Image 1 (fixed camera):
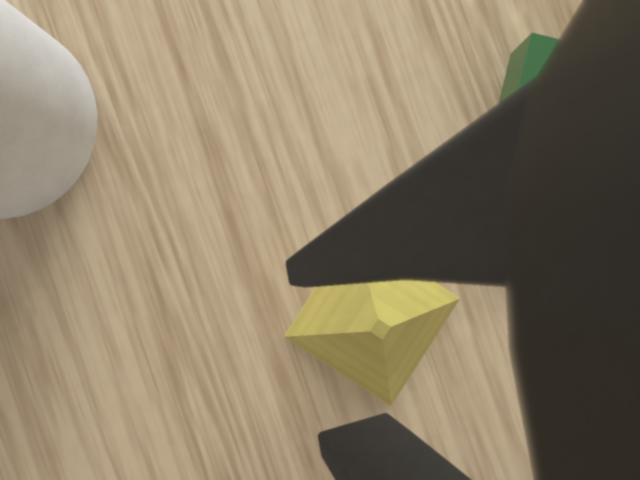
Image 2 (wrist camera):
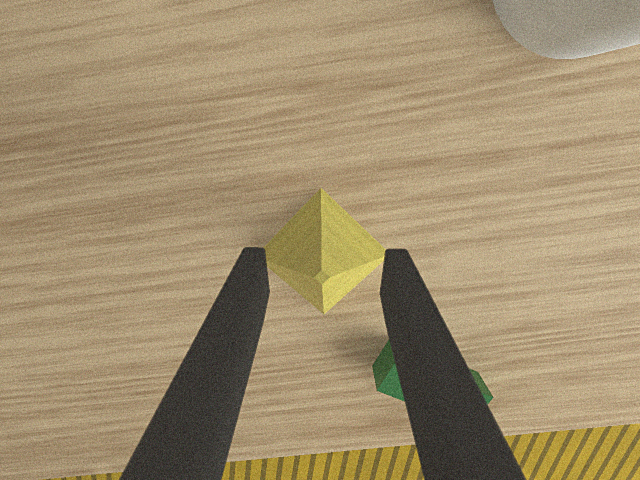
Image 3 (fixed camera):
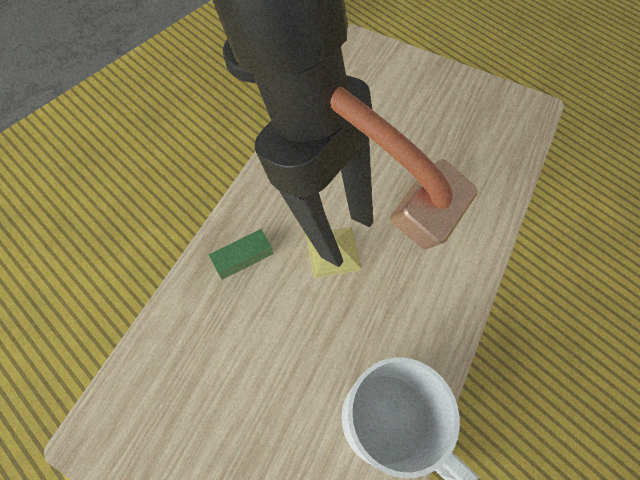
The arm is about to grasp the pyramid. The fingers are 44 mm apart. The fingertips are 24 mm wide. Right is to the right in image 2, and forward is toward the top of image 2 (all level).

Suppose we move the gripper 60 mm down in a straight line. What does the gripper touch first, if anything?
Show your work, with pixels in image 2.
Path of the gripper's tip: (324, 272) to (325, 226)
Height above the table: 57 mm to -3 mm
After 45 mm, a finger hits the pyramid at (281, 252).
Answer: The pyramid
